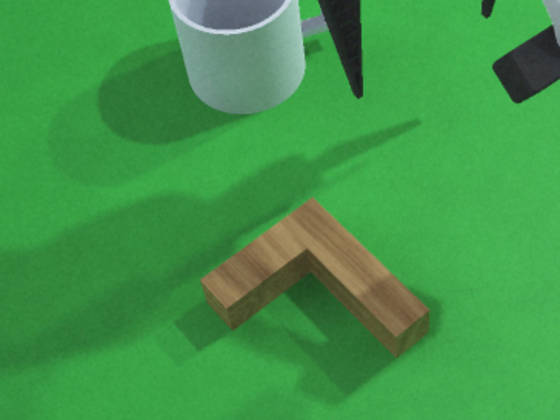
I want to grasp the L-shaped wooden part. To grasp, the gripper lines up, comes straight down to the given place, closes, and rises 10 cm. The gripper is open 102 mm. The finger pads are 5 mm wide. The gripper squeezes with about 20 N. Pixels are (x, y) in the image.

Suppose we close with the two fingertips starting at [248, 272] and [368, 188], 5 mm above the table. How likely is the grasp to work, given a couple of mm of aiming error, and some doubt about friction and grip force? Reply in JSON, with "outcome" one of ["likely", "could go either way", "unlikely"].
{"outcome": "unlikely"}
